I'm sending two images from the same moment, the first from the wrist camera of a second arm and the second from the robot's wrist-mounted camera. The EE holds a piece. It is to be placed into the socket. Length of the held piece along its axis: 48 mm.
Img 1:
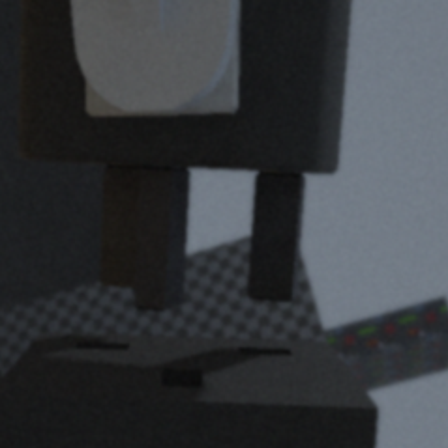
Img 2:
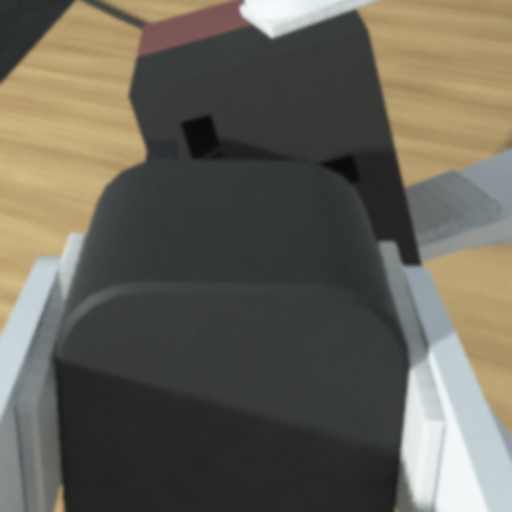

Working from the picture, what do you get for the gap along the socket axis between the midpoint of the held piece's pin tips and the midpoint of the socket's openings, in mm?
7
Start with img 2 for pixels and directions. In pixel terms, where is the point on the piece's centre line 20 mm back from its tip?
(228, 300)
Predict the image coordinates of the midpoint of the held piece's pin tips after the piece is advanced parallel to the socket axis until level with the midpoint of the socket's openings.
(226, 207)
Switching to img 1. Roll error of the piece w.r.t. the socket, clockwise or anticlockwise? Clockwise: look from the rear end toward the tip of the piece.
Clockwise
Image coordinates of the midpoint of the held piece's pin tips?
(176, 300)
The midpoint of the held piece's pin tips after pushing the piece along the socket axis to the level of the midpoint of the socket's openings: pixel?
(175, 349)
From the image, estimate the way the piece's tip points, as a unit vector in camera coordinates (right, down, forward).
[-0.05, 0.98, 0.17]
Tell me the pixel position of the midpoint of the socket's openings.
(183, 363)
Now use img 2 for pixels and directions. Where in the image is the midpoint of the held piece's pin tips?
(227, 228)
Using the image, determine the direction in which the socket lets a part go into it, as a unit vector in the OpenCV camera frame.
[0.03, -0.38, 0.92]
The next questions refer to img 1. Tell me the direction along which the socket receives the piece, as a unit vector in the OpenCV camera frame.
[-0.03, 0.98, 0.18]
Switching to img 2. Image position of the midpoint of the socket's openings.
(281, 187)
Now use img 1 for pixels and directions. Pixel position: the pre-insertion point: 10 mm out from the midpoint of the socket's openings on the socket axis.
(185, 285)
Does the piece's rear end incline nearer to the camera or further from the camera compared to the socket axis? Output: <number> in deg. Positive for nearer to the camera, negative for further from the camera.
-1
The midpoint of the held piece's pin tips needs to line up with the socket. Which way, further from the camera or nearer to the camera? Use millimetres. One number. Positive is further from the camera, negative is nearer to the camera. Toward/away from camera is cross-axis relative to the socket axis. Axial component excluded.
-9
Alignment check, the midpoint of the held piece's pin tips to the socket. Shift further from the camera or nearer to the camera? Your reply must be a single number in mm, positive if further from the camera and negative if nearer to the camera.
-9
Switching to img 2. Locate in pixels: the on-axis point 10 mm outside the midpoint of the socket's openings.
(286, 217)
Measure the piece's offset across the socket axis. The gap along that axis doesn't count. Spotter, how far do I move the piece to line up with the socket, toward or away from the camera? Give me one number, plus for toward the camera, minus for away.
+3 mm
